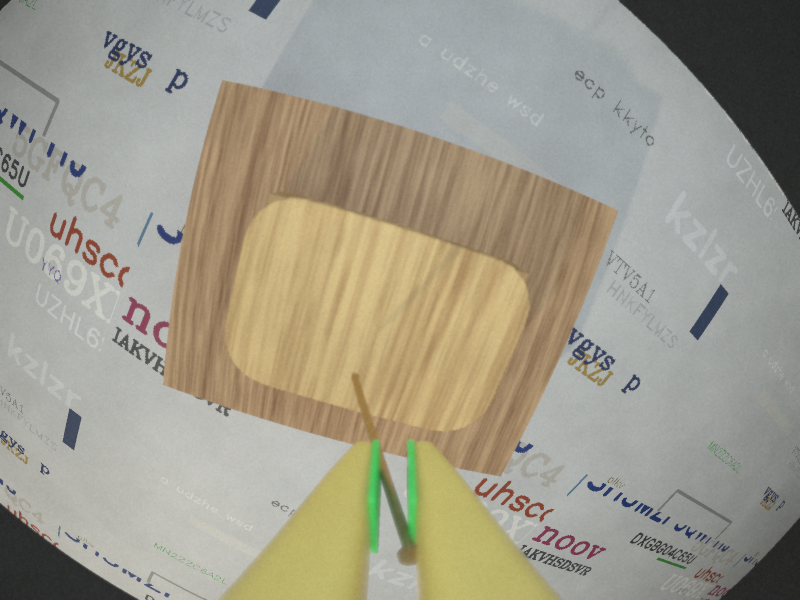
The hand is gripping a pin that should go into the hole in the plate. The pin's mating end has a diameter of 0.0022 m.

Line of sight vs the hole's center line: 27 deg
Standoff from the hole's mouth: 7.8 mm
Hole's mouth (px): [355, 377]
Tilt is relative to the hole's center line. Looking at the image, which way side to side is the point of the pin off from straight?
Left
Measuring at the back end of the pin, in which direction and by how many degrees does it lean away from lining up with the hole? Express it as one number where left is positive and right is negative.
-11°
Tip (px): [353, 372]
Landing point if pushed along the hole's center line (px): [354, 361]
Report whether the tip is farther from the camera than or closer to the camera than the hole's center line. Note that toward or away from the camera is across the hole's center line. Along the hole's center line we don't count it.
Closer
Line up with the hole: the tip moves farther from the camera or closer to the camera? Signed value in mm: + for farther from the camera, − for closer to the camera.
5.4
